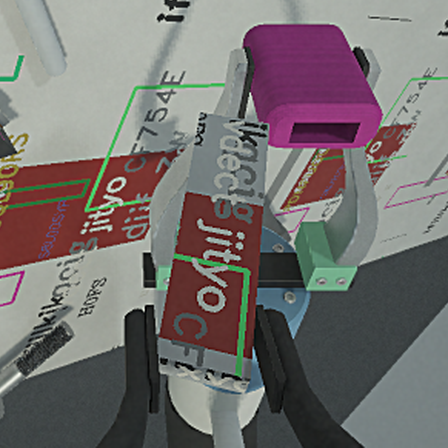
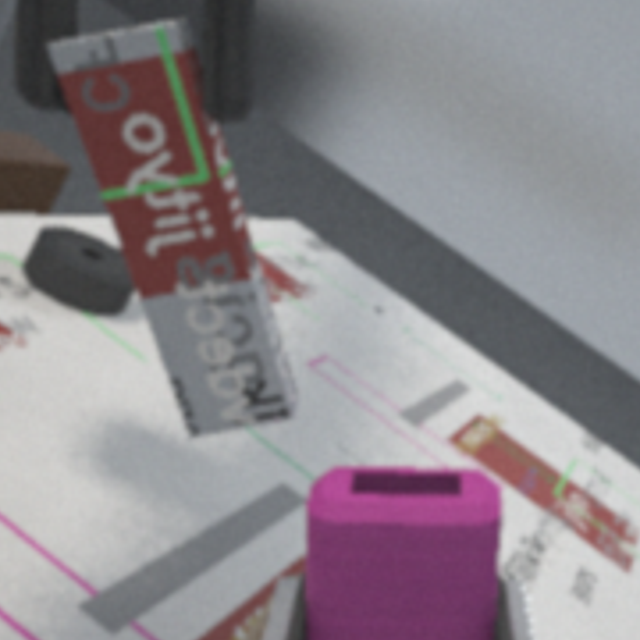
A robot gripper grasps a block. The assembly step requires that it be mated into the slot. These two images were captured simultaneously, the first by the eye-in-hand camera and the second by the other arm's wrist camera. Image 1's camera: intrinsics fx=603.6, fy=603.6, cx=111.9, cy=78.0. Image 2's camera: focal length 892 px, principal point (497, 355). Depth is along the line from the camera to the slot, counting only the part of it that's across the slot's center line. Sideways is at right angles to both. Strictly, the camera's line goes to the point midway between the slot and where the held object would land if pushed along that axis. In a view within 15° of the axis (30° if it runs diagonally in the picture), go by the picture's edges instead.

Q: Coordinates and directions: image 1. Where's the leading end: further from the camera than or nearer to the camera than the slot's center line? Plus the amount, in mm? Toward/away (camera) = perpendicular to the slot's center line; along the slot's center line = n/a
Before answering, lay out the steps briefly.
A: Image 1: leading end at (232, 126), slot at (324, 132)
Image 2: leading end at (245, 418), slot at (406, 483)
Let g be the gap along the axis, d the offset away from image 1's camera, and s the offset to the right in image 1
s ≈ -22.1 mm
In image 1 it looks -8.2 mm out along the axis: 0.75 g + 0.66 d + 0.06 s = -8.2
In image 2 it looks 10.2 mm out along the axis: 0.88 g - 0.44 d + 0.17 s = 10.2
Solving: g = 6.8 mm, d = -18.1 mm
So: nearer, 18.1 mm

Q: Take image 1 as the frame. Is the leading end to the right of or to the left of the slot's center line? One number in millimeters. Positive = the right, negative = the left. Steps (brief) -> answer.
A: Leading end at (232, 126), slot at (324, 132)
Gap along the axis ≈ 6.8 mm
Pushed straight in, it lands at (228, 108)
Its miss has a component of 84.6 px to the left
Scale that way ≈ 3.83 px/mm
Offset = 84.6 / 3.83 = 22.1 mm
So: -22.1

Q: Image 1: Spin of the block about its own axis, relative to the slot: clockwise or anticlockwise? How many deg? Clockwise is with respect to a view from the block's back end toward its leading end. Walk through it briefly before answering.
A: Across its leading end, its midline runs from (198, 121) to (267, 132)
Matched to the slot, that would run from (198, 121) to (267, 132)
So it's rolled about 0°
So: 0°

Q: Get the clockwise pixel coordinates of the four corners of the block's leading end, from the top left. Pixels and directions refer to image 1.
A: (200, 111), (269, 123), (264, 142), (197, 130)

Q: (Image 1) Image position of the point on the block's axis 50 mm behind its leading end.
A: (208, 313)

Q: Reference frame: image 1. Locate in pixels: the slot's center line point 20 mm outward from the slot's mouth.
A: (345, 190)

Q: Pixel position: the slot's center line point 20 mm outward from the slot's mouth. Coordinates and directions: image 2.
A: (411, 369)

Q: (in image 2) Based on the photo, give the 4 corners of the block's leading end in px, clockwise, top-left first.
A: (199, 417), (299, 399), (293, 419), (189, 439)

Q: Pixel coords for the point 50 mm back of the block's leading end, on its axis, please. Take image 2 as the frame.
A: (147, 118)

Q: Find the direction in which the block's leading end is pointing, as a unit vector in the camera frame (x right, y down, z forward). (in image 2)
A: [0.16, 0.89, 0.43]

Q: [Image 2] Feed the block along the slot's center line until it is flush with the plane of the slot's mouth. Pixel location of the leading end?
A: (246, 455)

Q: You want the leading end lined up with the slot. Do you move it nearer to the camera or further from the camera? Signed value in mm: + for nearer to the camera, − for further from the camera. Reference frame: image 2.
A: 11.6

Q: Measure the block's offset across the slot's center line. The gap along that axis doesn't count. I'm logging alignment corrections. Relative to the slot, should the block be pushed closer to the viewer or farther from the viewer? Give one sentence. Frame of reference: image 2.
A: It should be pushed closer to the viewer.
